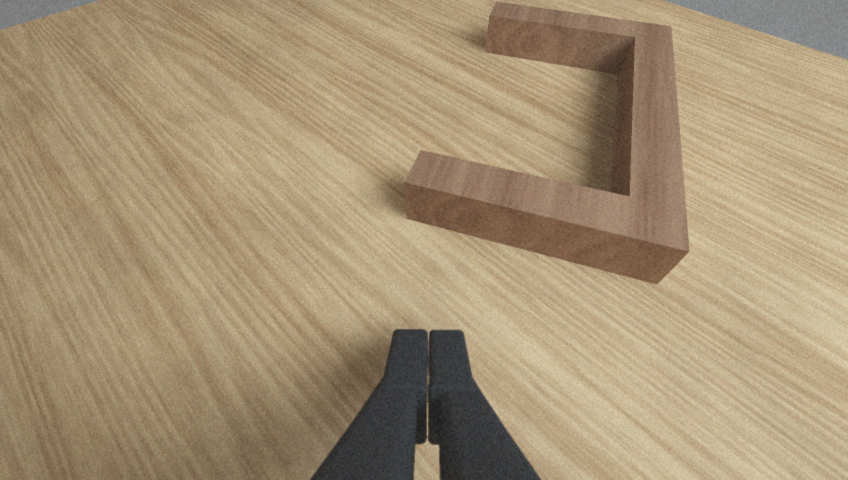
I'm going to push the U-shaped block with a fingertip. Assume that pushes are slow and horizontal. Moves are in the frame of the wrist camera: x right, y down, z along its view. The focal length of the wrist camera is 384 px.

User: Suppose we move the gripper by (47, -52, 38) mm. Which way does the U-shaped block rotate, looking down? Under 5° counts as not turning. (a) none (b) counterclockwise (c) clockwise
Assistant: a

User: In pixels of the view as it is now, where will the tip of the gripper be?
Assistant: (551, 185)
